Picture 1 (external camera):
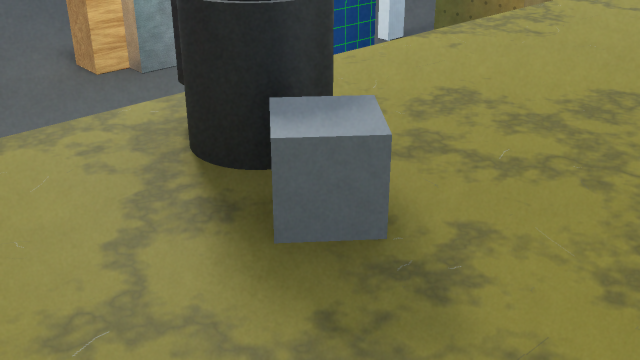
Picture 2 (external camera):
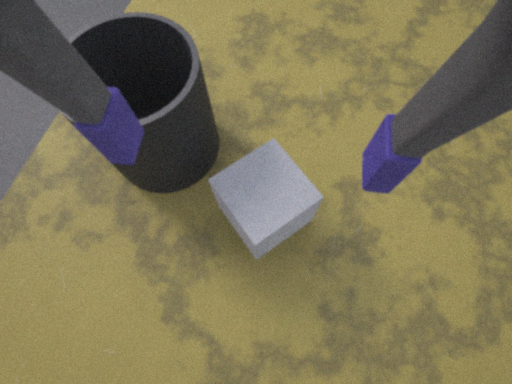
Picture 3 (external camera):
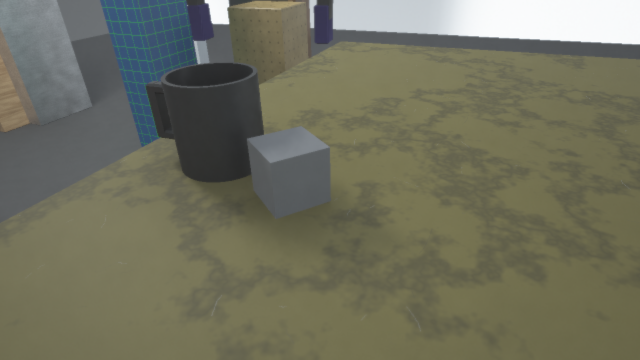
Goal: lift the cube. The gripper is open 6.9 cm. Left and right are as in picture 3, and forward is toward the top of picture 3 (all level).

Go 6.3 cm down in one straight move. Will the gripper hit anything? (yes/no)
no
